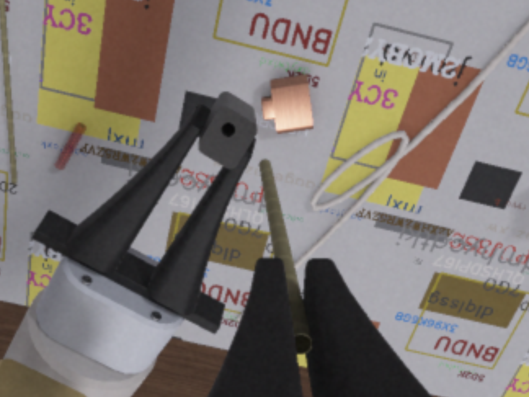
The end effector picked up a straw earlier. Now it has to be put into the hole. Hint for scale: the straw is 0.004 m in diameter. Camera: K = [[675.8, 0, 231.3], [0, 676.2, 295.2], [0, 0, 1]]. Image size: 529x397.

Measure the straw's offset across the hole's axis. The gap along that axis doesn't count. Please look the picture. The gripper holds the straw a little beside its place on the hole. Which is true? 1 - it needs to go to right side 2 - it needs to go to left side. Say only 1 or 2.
2
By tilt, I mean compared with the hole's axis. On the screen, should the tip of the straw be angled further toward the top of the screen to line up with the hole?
Yes
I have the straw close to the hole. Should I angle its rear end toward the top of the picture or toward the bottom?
Bottom
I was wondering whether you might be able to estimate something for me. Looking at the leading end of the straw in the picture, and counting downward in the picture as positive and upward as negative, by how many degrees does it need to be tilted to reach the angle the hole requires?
-2°
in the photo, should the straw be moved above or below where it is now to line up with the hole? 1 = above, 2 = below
1
